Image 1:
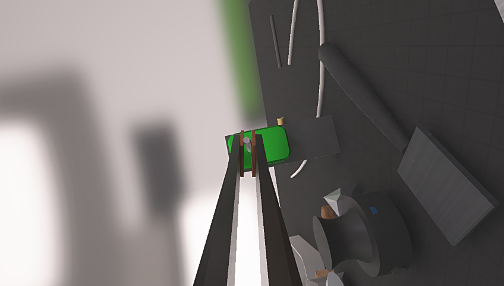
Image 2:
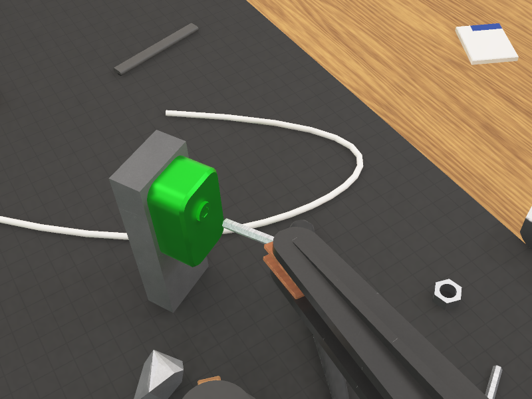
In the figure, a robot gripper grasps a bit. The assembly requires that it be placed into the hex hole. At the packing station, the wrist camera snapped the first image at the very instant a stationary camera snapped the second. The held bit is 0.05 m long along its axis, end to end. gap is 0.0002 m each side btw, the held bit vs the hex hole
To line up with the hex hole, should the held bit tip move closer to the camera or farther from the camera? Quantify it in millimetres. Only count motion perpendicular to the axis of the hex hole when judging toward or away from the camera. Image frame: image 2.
farther, 0.7 mm
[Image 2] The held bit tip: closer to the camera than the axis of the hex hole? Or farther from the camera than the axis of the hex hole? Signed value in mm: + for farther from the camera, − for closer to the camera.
-0.7
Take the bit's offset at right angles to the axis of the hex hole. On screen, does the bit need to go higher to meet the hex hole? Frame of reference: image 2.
Yes
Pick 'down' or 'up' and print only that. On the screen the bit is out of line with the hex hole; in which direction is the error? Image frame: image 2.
down
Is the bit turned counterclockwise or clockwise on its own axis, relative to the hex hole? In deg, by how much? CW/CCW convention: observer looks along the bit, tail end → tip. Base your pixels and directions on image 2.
Unclear from this view: probably between 21.0° clockwise and 20.0° counterclockwise. I'd look again from closer, or from another side.
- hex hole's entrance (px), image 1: x=250, y=149
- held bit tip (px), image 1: x=250, y=149
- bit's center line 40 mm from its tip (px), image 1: x=247, y=142
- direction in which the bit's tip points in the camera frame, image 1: [0.05, 0.12, 0.99]
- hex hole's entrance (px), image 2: x=205, y=212
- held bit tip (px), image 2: x=224, y=222
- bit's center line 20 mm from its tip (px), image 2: x=265, y=239
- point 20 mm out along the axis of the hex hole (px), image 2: x=245, y=229
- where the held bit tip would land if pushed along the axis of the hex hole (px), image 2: x=203, y=213
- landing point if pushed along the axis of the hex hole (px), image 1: x=250, y=151
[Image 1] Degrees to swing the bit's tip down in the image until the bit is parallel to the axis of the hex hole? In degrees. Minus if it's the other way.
0.2
